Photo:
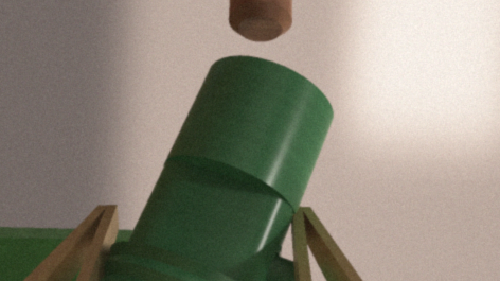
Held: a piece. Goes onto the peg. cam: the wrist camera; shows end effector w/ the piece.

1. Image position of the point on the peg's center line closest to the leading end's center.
(258, 94)
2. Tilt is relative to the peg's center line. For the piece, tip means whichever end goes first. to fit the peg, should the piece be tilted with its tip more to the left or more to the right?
left
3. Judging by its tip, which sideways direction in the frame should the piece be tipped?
Left
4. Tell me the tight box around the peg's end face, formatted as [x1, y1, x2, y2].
[238, 16, 282, 42]
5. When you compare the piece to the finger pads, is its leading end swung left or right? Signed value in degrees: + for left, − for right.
-20.8
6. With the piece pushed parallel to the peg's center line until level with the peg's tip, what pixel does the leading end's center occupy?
(272, 30)
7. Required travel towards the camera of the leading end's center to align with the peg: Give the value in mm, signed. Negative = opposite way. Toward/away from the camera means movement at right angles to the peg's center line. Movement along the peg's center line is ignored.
0
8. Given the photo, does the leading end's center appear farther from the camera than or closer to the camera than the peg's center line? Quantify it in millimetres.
0 mm
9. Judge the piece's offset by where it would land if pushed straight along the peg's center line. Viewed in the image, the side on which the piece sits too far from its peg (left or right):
Right
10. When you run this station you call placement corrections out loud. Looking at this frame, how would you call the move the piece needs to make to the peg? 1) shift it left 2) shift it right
1
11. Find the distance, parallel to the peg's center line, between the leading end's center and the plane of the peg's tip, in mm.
14 mm
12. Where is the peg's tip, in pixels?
(260, 29)
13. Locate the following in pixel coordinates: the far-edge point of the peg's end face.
(260, 42)
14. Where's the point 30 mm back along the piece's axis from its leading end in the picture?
(205, 245)
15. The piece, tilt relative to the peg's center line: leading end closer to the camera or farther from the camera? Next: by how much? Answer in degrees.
closer, 1.6 deg
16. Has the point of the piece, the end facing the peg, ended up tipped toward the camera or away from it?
Toward the camera
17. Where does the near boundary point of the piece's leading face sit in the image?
(271, 60)
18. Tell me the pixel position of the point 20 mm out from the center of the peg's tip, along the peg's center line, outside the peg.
(257, 123)
